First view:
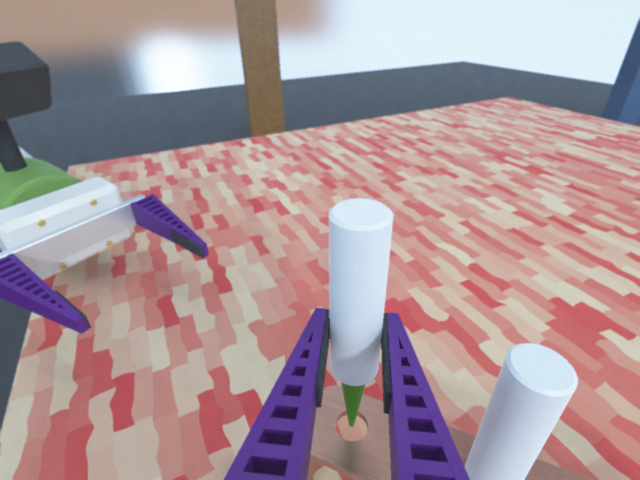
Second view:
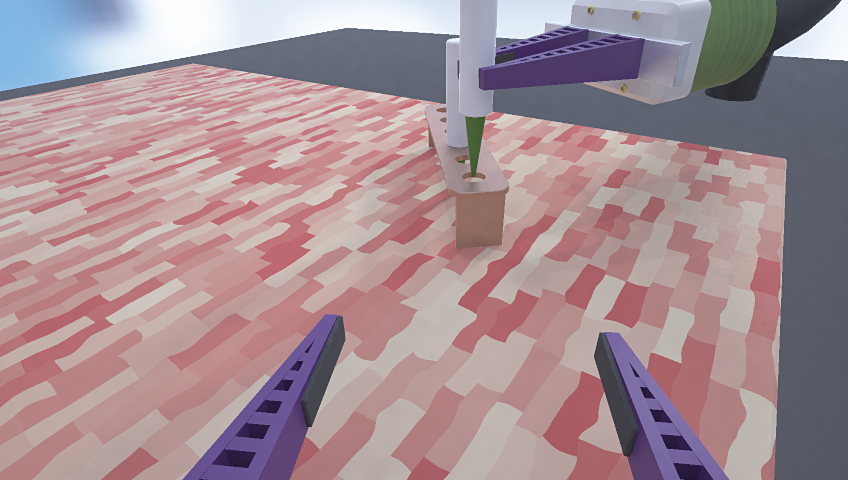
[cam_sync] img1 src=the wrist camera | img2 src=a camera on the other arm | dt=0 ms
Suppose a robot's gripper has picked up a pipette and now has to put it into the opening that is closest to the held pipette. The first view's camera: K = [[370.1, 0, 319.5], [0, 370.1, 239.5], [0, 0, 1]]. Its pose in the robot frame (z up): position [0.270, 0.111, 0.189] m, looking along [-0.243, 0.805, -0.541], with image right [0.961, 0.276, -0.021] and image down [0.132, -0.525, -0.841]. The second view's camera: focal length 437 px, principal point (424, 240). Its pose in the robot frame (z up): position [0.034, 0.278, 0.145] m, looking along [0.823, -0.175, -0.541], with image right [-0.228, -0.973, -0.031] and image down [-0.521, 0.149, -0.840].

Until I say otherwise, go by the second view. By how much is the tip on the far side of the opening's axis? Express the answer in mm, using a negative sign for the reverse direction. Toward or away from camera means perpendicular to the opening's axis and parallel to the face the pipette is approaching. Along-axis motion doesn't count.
0
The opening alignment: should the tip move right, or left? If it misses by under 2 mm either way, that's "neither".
neither
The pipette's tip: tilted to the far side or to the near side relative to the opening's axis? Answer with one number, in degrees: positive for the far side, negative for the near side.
0
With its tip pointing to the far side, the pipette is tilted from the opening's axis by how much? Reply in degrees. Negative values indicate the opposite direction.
0
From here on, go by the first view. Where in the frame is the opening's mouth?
(351, 425)
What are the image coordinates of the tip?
(351, 424)
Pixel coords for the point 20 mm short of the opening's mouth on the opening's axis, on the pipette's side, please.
(353, 396)
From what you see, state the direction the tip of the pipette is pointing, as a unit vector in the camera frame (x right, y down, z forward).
[0.02, 0.84, 0.54]
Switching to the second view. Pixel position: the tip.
(473, 176)
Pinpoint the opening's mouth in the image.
(473, 176)
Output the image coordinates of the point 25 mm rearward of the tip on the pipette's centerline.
(474, 135)
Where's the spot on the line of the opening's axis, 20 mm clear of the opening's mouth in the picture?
(474, 143)
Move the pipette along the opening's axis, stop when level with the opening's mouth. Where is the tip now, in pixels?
(473, 177)
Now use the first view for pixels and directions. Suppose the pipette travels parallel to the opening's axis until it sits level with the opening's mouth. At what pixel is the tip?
(351, 424)
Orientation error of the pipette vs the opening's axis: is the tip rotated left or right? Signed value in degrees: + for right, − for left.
0
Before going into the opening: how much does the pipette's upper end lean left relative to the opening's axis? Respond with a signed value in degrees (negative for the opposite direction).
0
